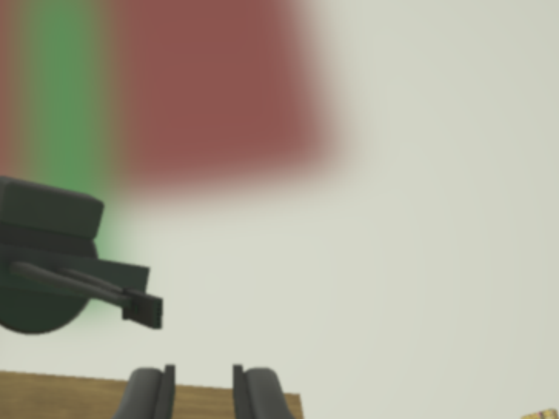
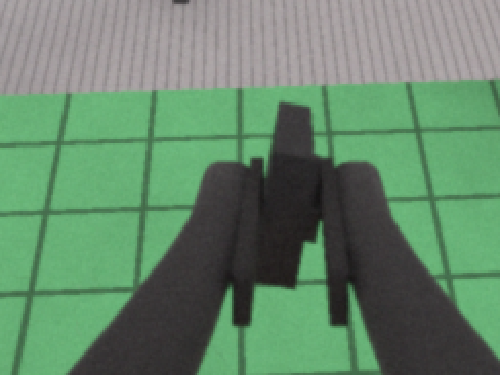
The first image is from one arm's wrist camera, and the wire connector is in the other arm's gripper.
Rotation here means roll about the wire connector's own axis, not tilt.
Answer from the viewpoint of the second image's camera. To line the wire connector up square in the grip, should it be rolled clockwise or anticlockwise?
Anticlockwise

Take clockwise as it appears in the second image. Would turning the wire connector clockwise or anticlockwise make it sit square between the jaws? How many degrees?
Anticlockwise, 10°
